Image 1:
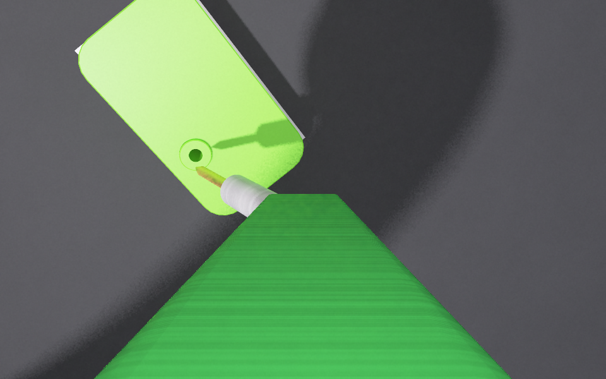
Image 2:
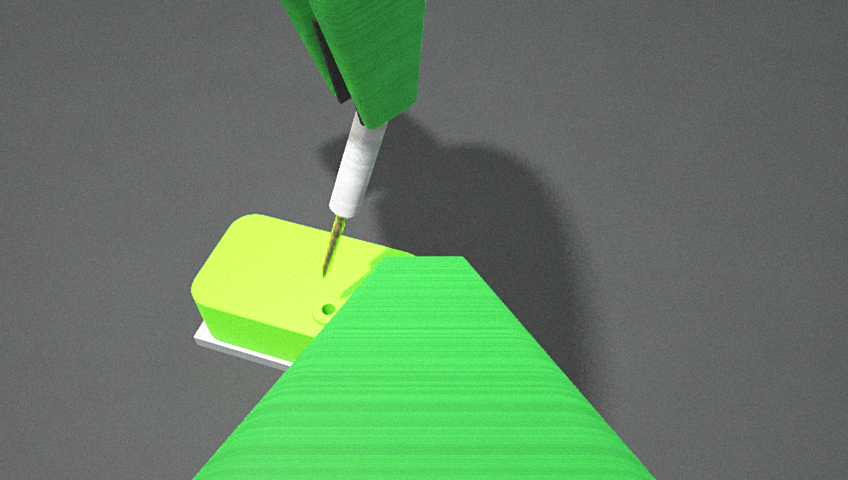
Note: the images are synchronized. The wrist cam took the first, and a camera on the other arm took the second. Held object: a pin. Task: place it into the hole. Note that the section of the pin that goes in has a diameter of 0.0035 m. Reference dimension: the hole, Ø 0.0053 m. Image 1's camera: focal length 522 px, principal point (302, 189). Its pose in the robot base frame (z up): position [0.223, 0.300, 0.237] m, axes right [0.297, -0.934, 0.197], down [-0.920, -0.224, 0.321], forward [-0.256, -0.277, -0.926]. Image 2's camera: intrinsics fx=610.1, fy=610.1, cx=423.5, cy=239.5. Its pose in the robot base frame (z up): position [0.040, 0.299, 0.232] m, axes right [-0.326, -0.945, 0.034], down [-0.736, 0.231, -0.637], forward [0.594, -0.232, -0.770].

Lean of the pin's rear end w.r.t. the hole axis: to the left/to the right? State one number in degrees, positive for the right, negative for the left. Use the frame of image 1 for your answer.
22
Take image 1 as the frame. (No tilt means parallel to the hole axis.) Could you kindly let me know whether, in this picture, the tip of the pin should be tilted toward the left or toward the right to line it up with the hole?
The tip should be tilted toward the right.
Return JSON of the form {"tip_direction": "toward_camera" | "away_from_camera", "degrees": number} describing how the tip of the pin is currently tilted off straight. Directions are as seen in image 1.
{"tip_direction": "away_from_camera", "degrees": 2}
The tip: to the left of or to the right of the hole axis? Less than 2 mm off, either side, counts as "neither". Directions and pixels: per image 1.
neither
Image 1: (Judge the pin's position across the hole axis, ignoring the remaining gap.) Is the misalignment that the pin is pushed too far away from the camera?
No
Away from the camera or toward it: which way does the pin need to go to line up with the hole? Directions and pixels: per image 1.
away
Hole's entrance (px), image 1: (195, 155)
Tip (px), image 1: (195, 167)
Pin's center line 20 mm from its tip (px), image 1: (219, 181)
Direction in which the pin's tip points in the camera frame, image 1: [-0.55, -0.25, 0.80]
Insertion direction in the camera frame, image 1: [-0.20, -0.32, 0.93]
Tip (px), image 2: (322, 278)
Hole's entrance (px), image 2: (328, 309)
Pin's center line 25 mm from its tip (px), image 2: (339, 223)
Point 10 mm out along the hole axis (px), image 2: (325, 294)
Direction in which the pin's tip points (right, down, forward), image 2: [-0.32, 0.77, 0.56]
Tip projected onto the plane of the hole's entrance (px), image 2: (327, 308)
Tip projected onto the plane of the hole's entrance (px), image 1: (195, 153)
